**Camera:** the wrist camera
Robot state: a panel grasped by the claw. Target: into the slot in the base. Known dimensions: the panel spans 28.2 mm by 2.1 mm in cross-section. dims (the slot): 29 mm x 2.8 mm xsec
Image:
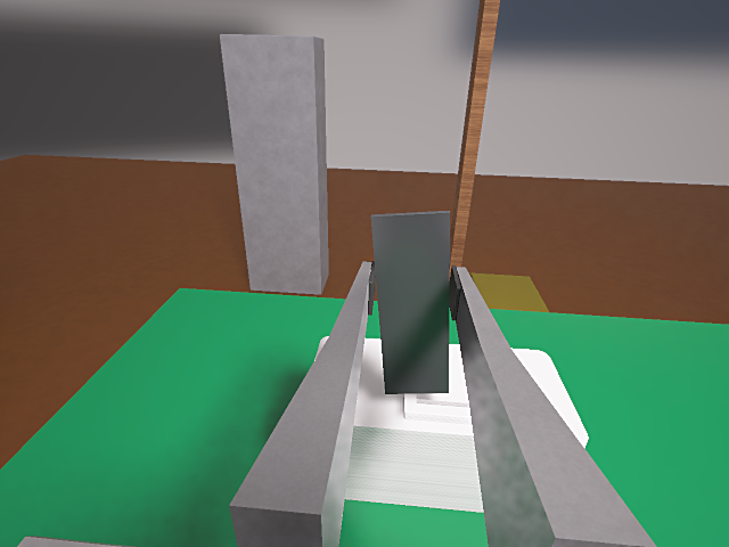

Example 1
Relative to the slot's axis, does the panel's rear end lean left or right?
left
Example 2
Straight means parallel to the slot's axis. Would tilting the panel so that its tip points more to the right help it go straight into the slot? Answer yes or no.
no
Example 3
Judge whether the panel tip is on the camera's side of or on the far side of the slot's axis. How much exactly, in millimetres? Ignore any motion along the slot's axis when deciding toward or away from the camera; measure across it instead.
camera's side, 4 mm
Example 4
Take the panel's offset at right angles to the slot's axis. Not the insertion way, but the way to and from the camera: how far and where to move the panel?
4 mm farther from the camera
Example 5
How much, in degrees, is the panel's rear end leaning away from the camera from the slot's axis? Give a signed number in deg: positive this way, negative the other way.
0.3
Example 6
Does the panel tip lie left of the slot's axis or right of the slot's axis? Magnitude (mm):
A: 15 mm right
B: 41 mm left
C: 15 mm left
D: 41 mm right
C
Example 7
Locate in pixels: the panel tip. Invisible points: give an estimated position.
[416, 392]
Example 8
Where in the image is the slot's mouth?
[448, 403]
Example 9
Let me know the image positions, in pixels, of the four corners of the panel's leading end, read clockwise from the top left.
[385, 391], [448, 390], [448, 394], [385, 394]
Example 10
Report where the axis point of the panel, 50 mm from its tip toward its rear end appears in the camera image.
[412, 295]
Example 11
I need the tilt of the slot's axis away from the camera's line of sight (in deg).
46.3 degrees
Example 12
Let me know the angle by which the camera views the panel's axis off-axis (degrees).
47.9 degrees
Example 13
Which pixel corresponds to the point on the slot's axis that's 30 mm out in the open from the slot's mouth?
[456, 351]
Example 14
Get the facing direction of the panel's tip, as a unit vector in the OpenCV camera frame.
[0.08, 0.90, 0.43]
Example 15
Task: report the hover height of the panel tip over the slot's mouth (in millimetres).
7 mm
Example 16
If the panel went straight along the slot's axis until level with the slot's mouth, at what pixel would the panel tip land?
[415, 404]
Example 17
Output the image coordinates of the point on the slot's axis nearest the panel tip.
[449, 391]
